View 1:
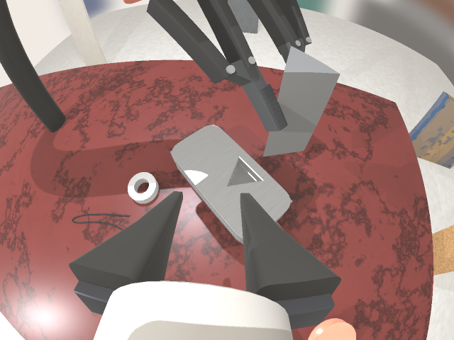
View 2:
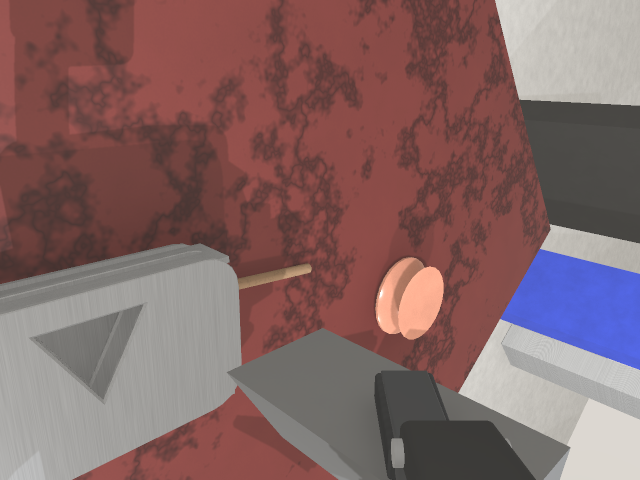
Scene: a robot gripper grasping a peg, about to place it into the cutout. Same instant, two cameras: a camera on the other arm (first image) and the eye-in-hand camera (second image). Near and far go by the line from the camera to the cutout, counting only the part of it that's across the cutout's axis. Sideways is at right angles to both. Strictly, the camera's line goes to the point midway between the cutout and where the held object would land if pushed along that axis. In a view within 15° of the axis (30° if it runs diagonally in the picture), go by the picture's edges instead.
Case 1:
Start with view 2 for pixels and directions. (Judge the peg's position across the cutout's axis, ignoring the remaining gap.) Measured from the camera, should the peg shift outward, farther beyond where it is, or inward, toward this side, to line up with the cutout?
Inward
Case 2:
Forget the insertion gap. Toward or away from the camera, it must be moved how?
Toward the camera
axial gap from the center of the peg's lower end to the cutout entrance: 80 mm
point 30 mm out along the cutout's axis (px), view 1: (244, 161)
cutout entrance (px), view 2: (97, 348)
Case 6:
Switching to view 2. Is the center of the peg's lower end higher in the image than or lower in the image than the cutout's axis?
higher
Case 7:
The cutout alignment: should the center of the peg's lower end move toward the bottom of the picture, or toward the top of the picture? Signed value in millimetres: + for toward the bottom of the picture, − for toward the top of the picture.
29
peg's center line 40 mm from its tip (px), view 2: (377, 441)
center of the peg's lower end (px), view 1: (280, 143)
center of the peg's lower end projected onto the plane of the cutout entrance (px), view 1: (265, 183)
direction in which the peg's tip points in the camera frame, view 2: [-0.69, -0.21, 0.69]
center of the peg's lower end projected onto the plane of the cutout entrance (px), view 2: (158, 299)
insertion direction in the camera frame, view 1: [0.01, 0.48, 0.88]
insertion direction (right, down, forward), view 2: [-0.69, -0.23, 0.68]
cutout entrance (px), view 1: (243, 173)
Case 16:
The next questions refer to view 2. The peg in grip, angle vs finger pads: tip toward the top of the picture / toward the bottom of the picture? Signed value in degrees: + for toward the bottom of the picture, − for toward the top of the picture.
1
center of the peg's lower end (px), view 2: (279, 379)
